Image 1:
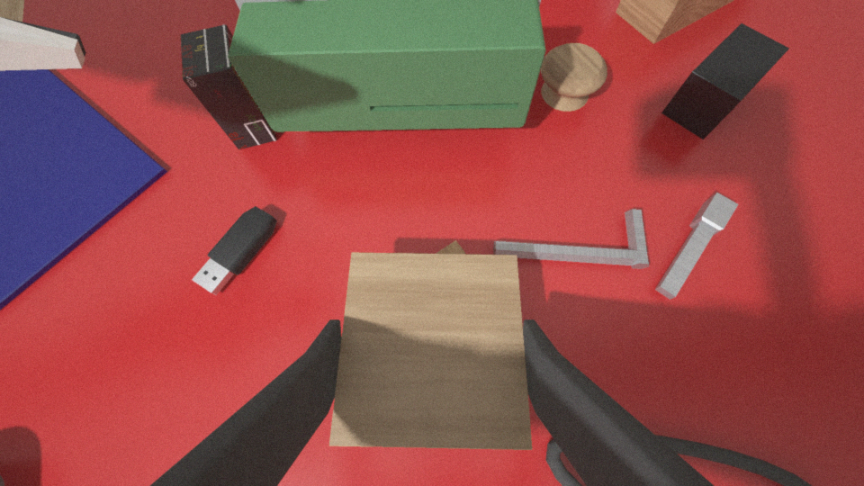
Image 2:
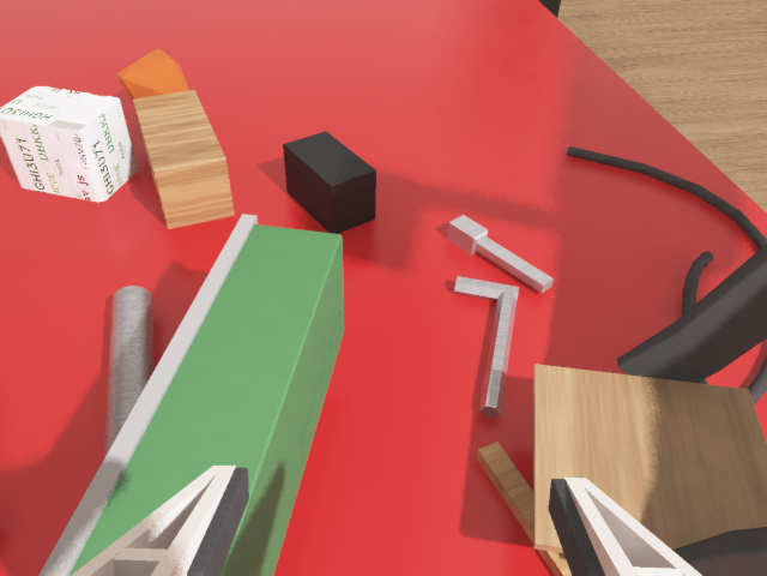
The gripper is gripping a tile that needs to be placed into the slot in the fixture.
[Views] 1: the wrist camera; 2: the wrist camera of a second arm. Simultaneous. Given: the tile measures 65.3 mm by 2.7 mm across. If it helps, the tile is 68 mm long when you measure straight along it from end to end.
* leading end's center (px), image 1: (433, 254)
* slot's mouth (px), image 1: (443, 107)
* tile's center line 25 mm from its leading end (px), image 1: (432, 316)
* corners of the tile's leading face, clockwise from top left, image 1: (351, 252), (516, 254), (514, 257), (353, 254)
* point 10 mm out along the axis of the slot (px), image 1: (444, 125)
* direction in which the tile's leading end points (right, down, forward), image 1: [0.02, -0.90, 0.43]
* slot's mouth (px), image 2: (318, 384)
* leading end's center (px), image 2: (533, 444)
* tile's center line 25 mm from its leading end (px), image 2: (619, 456)
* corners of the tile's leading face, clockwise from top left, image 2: (534, 364), (534, 542), (533, 547), (533, 369)
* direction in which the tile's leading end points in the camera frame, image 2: [-0.98, -0.10, 0.14]
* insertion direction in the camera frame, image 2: [-0.99, -0.12, 0.10]
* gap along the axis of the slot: 0.067 m
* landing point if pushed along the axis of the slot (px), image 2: (316, 412)
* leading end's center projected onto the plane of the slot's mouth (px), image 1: (433, 119)
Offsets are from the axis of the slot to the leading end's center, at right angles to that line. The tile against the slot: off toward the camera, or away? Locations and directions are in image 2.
away
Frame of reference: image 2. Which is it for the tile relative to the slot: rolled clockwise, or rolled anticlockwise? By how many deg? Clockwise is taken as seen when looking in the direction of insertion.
clockwise, 2°
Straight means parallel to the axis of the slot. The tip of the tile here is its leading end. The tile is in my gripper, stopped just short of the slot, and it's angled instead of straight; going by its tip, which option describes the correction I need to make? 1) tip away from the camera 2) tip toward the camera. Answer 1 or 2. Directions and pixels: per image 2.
2
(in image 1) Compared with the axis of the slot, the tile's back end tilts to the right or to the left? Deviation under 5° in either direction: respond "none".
none
